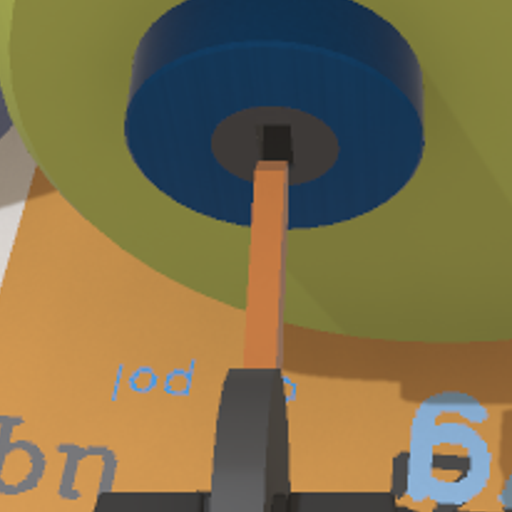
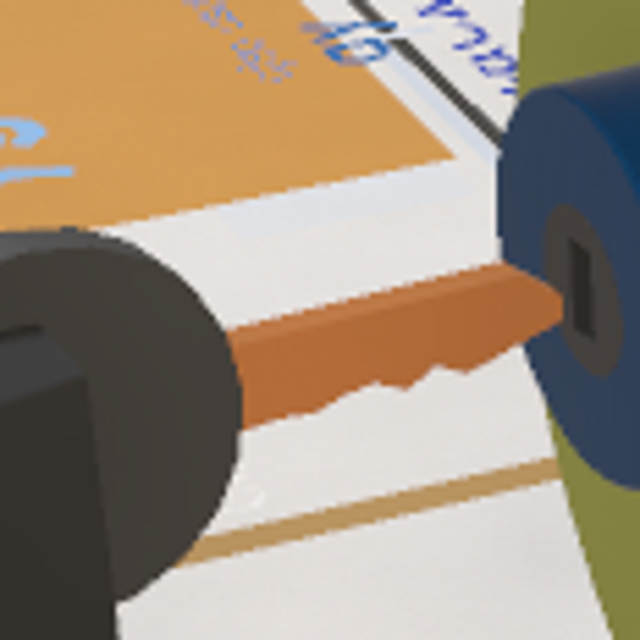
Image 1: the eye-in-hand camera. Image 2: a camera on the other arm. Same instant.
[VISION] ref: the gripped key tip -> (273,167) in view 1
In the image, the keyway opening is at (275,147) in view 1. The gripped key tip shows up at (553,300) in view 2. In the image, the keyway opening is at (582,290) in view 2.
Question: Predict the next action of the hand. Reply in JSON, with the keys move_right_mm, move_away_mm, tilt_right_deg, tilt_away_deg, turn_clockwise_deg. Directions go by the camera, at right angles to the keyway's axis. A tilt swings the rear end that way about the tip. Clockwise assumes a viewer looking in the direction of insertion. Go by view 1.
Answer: {"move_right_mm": 0.1, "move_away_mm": -0.2, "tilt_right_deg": 0, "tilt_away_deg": 0, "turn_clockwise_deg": 0}

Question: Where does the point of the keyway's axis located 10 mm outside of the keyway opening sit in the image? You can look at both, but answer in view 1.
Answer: (270,230)

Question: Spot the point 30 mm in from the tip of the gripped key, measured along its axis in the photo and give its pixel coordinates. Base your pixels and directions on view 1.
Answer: (259,448)

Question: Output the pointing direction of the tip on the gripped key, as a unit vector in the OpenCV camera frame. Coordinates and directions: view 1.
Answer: [-0.01, -0.84, 0.54]

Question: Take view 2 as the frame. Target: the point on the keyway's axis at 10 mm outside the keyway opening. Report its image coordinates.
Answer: (453,323)

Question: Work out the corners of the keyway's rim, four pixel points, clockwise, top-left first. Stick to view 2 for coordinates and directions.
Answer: (569,236), (590,252), (596,345), (574,328)

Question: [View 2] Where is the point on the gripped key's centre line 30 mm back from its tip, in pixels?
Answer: (151,403)

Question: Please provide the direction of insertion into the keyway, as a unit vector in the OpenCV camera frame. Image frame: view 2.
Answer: [0.87, -0.24, 0.44]

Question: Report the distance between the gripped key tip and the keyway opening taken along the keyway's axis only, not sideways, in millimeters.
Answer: 2 mm

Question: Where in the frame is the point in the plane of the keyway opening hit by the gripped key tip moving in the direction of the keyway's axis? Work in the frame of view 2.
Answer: (582,293)

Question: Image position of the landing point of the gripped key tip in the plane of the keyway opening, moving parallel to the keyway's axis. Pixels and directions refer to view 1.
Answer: (274,148)
